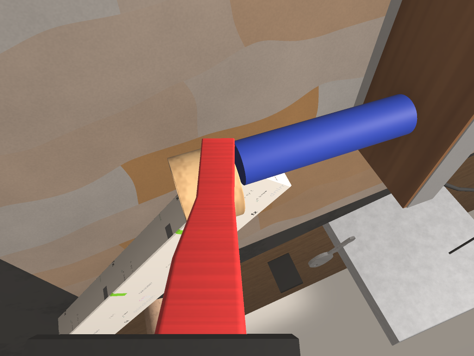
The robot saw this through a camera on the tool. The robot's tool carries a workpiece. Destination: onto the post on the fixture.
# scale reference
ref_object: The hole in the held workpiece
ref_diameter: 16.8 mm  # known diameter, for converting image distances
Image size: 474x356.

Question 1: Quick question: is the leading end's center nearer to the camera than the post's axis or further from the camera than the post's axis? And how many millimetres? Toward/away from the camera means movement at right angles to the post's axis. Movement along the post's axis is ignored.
3.2 mm nearer

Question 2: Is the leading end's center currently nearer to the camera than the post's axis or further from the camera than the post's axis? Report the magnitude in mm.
3.2 mm nearer

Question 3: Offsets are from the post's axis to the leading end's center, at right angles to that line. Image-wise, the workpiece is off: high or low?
Low

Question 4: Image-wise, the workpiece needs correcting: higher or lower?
Higher

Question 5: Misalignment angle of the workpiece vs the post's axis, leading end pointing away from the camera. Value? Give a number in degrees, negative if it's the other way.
0

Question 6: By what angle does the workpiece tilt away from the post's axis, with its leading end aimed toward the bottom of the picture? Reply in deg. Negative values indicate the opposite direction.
0

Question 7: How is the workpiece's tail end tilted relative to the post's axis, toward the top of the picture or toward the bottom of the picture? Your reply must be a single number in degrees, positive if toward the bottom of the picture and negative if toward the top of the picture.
0

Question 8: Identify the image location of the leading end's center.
[232, 178]

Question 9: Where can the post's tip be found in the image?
[237, 163]

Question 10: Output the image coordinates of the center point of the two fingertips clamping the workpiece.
[220, 170]

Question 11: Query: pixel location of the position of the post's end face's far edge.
[233, 165]

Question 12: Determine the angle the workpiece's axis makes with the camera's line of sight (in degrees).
80

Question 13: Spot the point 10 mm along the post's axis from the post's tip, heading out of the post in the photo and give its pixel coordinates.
[211, 171]

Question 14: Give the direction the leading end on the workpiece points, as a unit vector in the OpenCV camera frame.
[0.94, -0.29, 0.19]

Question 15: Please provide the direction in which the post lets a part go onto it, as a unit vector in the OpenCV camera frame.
[0.94, -0.29, 0.19]

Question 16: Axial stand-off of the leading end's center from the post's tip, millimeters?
4.1 mm

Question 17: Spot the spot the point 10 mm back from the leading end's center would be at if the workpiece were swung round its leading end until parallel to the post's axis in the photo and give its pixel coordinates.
[204, 186]

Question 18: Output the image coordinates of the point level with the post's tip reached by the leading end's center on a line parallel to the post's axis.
[243, 175]
